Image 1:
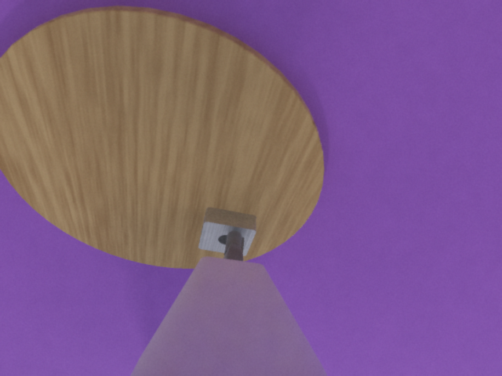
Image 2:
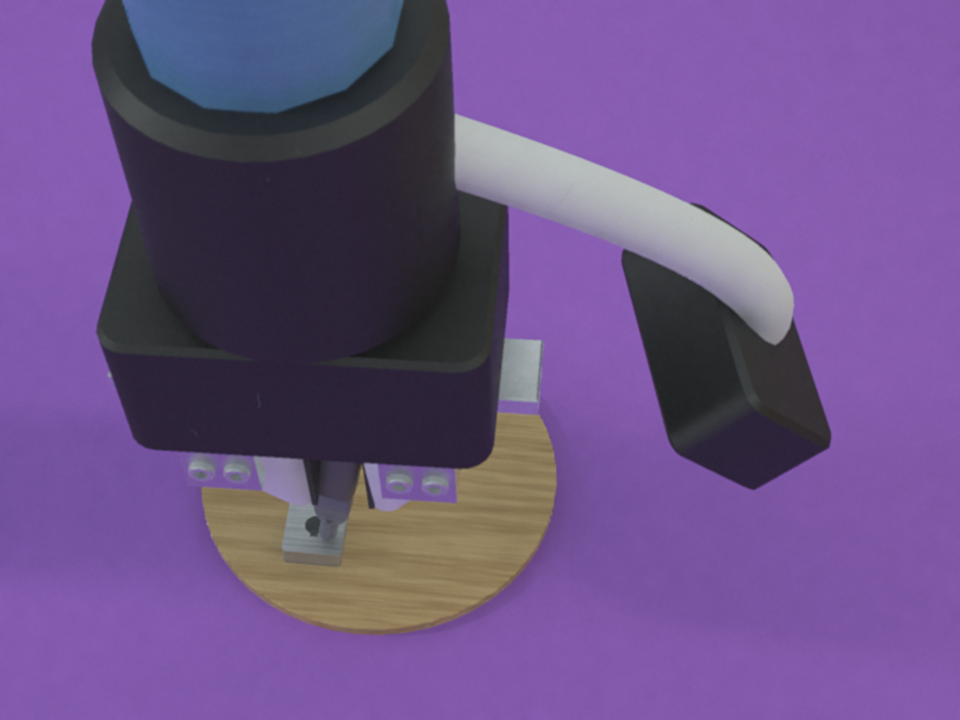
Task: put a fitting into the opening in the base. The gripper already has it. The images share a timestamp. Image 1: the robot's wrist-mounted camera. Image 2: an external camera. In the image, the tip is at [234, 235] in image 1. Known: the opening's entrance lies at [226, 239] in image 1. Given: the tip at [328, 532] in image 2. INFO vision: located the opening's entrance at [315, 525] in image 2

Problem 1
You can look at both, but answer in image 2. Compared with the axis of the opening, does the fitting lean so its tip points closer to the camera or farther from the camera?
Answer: Closer
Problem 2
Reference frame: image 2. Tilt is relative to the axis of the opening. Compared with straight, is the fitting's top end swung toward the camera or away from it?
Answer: The top end is swung away from the camera.
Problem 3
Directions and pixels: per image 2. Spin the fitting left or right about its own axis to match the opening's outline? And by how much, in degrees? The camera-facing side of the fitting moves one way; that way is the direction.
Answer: 8° right
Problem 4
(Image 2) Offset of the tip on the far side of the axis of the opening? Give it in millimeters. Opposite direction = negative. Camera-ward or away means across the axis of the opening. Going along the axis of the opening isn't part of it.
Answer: -3
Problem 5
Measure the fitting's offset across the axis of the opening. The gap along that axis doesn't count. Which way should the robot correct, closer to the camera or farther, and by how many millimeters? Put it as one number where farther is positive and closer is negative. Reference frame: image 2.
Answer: +3 mm
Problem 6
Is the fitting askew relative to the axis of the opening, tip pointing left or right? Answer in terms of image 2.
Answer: Left
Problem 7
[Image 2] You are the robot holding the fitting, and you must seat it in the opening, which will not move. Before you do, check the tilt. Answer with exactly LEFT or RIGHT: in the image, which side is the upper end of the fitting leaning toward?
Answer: RIGHT
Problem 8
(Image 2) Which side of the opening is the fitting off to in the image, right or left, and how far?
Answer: Right, 3 mm
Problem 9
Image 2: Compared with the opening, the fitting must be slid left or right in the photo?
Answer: Left
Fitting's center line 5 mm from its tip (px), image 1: [233, 247]
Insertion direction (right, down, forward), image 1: [0.03, -0.70, 0.71]
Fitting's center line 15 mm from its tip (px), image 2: [334, 498]
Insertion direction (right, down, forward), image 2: [-0.03, 0.60, 0.80]
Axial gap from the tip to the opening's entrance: 1 mm
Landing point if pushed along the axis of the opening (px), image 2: [328, 533]
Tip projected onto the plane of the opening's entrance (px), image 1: [234, 234]
